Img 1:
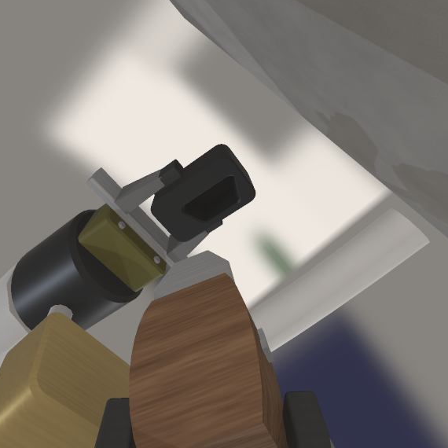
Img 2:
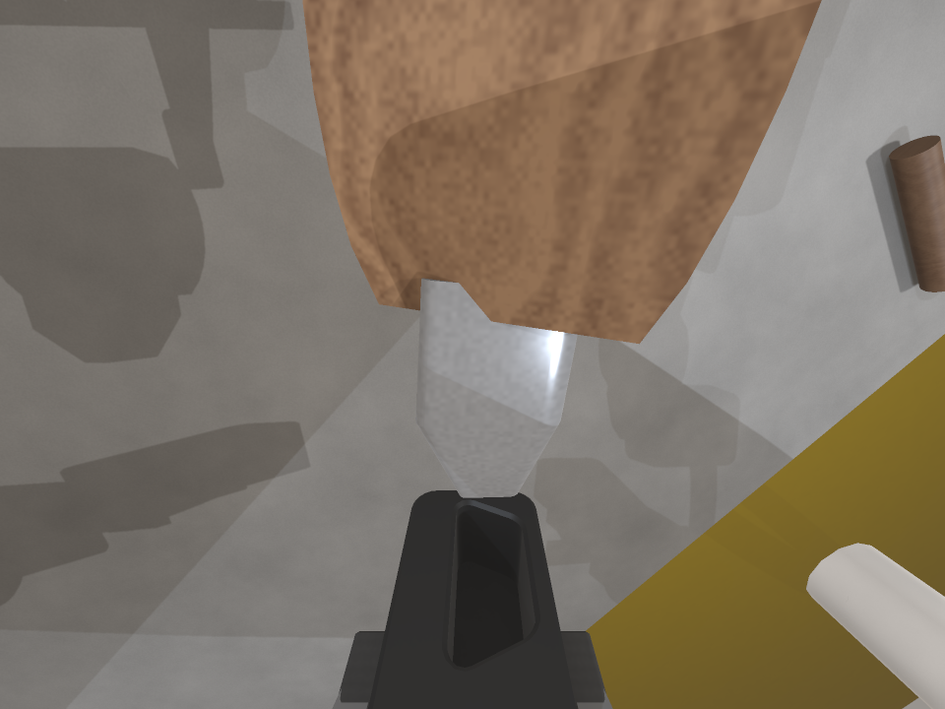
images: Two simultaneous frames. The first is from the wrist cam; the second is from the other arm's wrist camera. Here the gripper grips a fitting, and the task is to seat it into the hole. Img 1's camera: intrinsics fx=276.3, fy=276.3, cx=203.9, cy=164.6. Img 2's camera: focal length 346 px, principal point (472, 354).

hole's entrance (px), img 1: (214, 202)
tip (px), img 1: (193, 262)
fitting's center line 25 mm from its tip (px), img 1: (199, 307)
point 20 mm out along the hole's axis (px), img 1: (216, 220)
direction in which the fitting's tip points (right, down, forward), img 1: [-0.12, -0.39, 0.91]
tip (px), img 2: (499, 461)
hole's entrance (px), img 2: (490, 566)
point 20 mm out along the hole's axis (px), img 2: (492, 500)
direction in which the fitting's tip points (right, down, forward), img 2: [-0.09, 0.94, 0.32]
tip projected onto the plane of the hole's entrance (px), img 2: (492, 637)
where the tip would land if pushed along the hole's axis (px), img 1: (195, 214)

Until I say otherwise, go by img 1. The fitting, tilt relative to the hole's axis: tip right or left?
left

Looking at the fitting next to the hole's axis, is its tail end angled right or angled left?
right

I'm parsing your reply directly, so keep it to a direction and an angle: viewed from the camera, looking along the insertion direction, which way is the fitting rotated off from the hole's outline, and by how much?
clockwise 15°

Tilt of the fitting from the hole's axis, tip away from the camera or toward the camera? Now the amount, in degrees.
2 degrees toward

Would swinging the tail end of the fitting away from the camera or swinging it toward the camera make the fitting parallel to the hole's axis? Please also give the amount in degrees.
2 degrees toward

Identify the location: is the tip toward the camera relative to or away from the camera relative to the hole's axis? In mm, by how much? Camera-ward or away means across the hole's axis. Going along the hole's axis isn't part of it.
8.2 mm away

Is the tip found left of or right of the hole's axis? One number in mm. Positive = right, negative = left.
-11.9

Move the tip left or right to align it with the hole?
right

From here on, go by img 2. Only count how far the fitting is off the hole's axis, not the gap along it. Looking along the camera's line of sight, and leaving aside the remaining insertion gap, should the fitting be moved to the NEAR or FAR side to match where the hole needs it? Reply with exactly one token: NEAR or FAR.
FAR

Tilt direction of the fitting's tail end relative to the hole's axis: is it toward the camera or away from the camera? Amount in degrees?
4 degrees away

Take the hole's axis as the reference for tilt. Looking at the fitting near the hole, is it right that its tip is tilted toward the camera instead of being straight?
Yes
